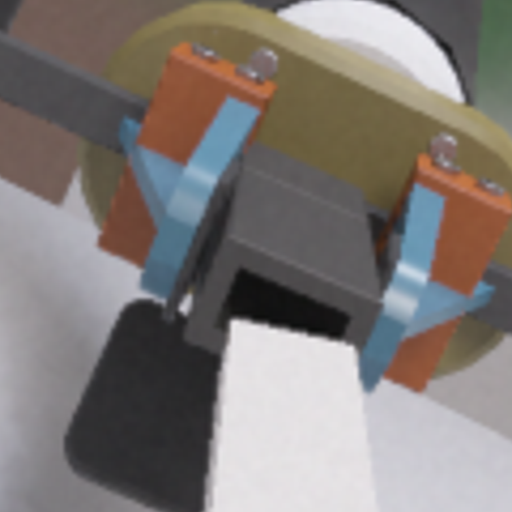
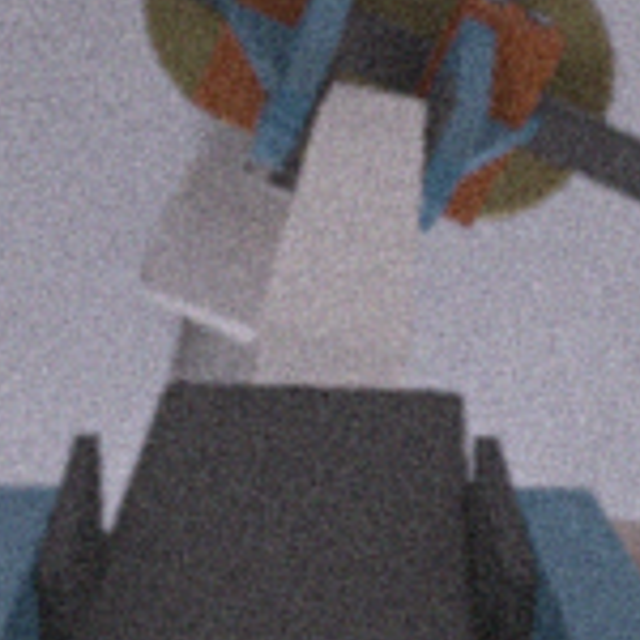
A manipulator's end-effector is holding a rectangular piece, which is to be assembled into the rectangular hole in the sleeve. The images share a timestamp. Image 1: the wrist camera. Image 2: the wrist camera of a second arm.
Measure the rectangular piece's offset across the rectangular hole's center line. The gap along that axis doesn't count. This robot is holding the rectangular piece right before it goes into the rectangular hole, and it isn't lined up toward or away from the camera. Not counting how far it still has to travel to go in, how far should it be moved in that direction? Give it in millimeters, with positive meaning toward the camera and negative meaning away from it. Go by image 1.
-2 mm
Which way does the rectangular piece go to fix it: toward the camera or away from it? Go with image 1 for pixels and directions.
Away from the camera, 2 mm.
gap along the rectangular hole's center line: 25 mm
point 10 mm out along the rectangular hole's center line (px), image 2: (319, 419)
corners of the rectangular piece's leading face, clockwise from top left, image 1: (236, 324), (347, 348), (335, 394), (226, 370)
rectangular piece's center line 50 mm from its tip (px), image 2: (354, 211)
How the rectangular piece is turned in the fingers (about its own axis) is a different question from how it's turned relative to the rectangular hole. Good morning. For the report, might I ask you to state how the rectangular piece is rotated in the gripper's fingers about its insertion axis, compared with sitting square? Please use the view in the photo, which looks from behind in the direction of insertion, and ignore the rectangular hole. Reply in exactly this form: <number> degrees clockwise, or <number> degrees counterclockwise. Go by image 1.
12 degrees clockwise
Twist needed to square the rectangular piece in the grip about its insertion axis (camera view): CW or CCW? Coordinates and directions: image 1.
CCW
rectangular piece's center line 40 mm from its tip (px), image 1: (287, 493)
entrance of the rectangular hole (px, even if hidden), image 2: (311, 474)
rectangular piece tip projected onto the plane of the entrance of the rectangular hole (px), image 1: (288, 302)
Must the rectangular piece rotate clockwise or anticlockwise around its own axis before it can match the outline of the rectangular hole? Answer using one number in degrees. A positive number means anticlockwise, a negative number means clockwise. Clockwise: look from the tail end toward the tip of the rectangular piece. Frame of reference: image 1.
-11
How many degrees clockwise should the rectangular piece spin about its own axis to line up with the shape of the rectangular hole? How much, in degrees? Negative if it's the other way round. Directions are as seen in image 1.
+11
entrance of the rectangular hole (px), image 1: (282, 321)
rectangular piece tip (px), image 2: (325, 377)
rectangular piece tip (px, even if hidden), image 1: (286, 359)
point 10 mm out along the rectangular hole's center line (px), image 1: (281, 343)
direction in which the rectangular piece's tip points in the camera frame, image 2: [-0.10, 0.45, -0.89]
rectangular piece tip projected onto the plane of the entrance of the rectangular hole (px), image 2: (307, 504)
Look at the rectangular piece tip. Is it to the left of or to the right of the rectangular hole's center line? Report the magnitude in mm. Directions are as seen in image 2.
0 mm
